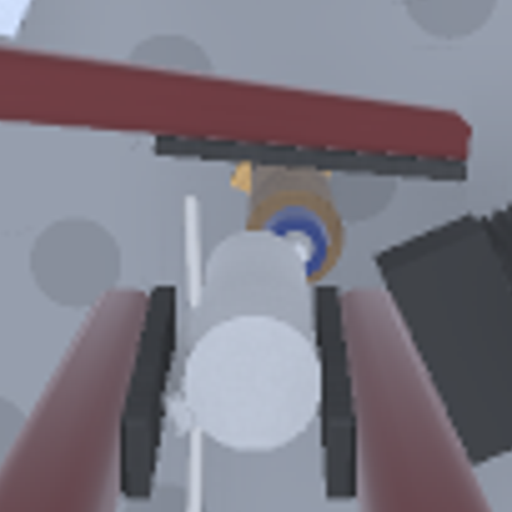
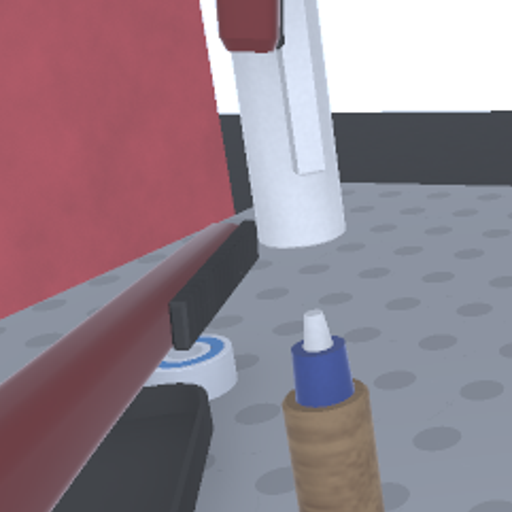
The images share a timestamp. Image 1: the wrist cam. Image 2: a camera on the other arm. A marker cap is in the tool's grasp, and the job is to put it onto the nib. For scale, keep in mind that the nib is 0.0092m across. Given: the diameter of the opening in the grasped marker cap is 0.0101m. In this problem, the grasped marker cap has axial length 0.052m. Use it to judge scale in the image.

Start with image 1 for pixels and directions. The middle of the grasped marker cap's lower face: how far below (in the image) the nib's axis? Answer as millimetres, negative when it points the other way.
0.9
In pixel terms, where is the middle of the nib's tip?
(296, 254)
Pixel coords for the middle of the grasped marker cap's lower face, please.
(255, 279)
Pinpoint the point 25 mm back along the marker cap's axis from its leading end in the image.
(254, 321)
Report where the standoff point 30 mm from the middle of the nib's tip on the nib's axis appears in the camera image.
(300, 296)
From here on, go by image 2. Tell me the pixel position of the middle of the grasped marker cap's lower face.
(302, 235)
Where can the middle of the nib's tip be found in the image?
(313, 312)
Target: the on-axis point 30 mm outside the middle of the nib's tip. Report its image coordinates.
(285, 120)
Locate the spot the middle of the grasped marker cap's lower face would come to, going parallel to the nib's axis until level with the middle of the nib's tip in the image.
(315, 324)
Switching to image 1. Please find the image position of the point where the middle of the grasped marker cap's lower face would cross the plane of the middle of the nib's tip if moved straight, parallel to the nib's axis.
(256, 261)
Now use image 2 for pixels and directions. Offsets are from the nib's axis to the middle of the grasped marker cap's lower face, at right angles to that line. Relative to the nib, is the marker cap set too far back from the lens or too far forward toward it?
Too far forward toward the lens, 5.3 mm.
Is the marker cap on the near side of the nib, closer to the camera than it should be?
Yes
